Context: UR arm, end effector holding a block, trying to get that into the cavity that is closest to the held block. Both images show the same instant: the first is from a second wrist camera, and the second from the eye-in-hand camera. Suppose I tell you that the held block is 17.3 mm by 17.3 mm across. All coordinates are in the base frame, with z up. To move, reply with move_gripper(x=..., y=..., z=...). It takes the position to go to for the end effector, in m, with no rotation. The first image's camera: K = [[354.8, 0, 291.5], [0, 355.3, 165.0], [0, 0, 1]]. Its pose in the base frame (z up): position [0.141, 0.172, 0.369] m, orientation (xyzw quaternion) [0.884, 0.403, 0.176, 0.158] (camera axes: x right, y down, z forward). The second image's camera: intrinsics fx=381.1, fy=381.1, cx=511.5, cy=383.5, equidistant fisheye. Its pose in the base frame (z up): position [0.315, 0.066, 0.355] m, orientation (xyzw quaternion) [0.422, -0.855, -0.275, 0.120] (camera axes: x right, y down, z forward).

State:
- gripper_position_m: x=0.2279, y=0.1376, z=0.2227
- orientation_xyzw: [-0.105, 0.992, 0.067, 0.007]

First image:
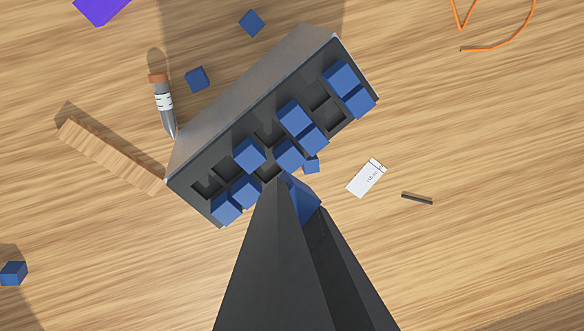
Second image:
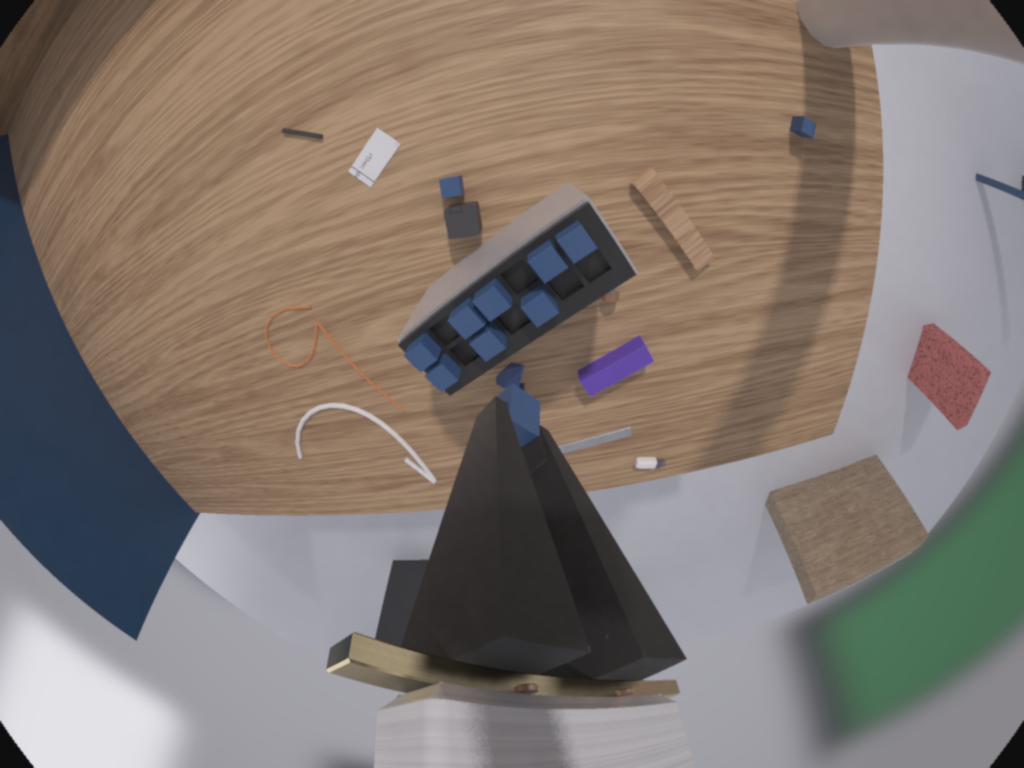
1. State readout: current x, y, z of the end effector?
x=0.2279, y=0.1376, z=0.2227
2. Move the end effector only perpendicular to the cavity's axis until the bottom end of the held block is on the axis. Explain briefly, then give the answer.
Now at x=0.2279, y=0.1376, z=0.2227
Move by x=0.0024, y=0.0017, z=0.0000
x: 0.2279 + 0.0024 = 0.2303
y: 0.1376 + 0.0017 = 0.1393
z: 0.2227 + 0.0000 = 0.2227
Answer: move_gripper(x=0.2303, y=0.1393, z=0.2227)
